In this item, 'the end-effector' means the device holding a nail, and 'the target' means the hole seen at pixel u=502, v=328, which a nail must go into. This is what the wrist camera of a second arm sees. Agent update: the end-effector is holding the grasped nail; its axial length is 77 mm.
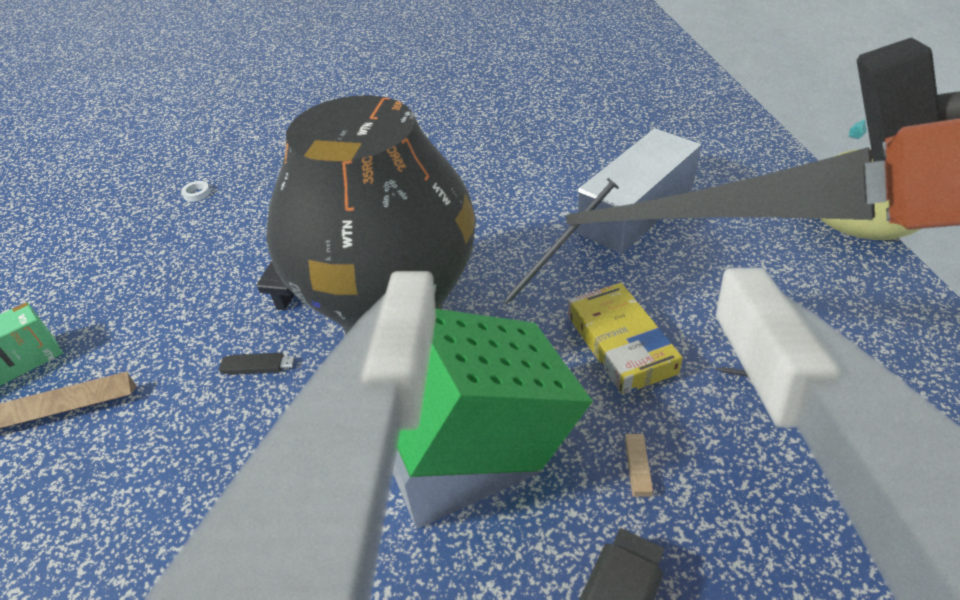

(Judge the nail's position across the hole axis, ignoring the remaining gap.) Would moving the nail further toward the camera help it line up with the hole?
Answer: Yes

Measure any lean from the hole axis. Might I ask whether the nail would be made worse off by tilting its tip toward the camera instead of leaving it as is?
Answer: Yes

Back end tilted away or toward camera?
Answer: away

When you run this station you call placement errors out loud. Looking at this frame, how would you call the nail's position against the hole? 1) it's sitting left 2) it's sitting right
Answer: 1

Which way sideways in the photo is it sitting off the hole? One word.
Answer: left

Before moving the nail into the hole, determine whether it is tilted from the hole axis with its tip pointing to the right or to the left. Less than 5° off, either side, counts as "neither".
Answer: Left
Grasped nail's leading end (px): [503, 304]
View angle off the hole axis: 63°
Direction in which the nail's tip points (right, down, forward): [-0.66, 0.74, 0.15]
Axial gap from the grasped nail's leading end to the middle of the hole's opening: 9.9 mm
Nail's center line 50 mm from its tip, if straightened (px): [555, 219]
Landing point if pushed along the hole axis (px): [494, 320]
